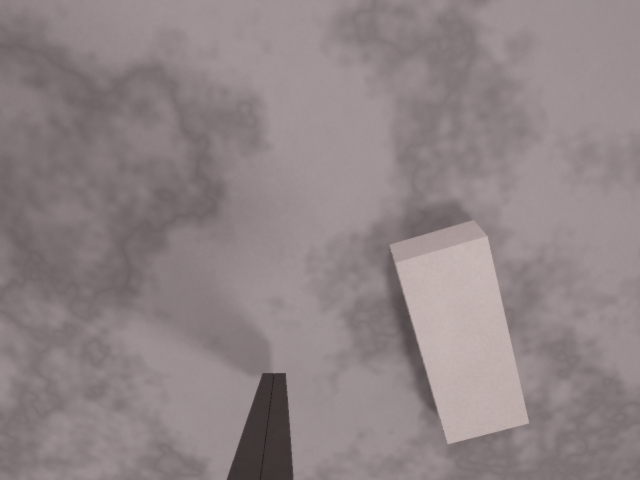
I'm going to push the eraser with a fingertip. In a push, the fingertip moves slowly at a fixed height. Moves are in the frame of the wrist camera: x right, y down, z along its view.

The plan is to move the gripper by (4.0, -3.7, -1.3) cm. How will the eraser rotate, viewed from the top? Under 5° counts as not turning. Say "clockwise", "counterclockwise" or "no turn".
clockwise
